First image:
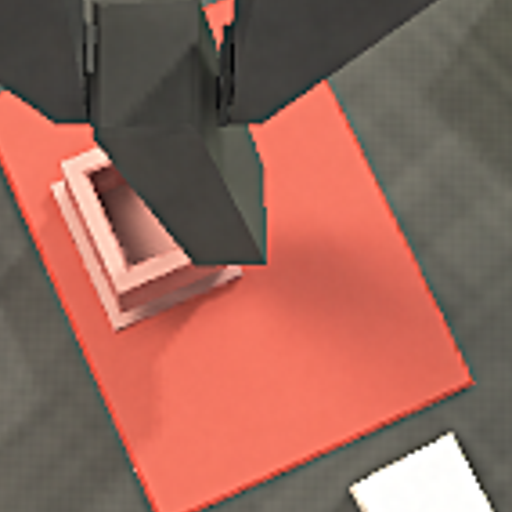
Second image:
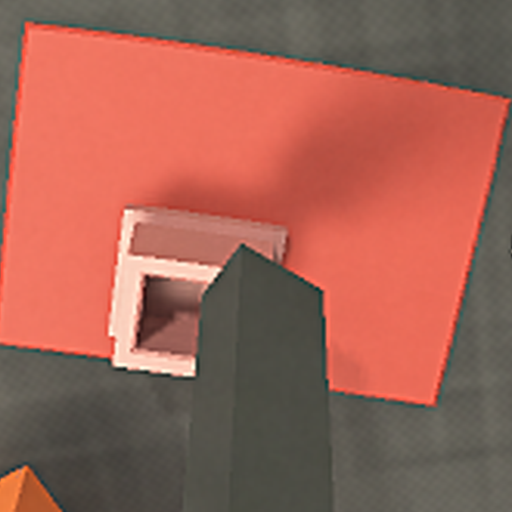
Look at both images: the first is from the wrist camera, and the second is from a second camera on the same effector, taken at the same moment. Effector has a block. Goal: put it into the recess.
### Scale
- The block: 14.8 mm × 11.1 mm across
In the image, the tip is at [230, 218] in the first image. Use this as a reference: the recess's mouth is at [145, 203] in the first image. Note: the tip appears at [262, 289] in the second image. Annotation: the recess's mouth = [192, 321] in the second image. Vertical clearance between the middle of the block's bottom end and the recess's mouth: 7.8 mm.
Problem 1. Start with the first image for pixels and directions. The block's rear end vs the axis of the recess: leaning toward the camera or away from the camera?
Toward
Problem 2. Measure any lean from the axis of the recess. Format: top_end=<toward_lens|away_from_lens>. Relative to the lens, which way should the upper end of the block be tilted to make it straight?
top_end=away_from_lens
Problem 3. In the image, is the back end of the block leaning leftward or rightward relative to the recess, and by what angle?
Leftward, 8°
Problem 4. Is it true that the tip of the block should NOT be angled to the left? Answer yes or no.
no
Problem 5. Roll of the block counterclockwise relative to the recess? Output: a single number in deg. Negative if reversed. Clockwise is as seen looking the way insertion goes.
-24
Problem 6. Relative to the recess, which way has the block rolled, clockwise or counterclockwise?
Clockwise
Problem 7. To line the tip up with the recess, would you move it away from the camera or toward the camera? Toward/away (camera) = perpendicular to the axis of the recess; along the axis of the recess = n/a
Away
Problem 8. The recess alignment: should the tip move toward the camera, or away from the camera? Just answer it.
Away
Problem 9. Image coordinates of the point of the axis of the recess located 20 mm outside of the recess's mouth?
[144, 166]
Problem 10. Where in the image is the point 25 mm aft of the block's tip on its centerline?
[212, 185]
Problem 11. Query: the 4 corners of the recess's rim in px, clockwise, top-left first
[86, 173], [161, 140], [204, 233], [129, 266]
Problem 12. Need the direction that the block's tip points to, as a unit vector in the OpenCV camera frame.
[0.15, 0.13, 0.98]
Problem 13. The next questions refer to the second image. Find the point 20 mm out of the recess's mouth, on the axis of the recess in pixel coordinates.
[187, 374]
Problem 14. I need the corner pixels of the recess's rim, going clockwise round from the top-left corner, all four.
[145, 276], [250, 291], [237, 365], [134, 350]
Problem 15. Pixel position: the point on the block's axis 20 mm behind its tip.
[261, 362]
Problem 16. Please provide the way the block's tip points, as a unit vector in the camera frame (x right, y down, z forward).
[0.02, -0.67, 0.74]
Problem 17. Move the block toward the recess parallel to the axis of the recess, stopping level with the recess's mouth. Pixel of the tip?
[262, 271]
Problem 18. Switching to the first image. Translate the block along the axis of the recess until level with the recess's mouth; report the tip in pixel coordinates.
[228, 231]
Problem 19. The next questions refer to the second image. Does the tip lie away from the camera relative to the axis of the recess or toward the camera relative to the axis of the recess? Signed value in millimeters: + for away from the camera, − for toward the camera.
-9.0
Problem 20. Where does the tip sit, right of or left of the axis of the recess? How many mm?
10.8 mm right
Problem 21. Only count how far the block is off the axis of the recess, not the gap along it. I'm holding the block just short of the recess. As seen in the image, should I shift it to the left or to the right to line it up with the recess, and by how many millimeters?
To the left, 10.8 mm
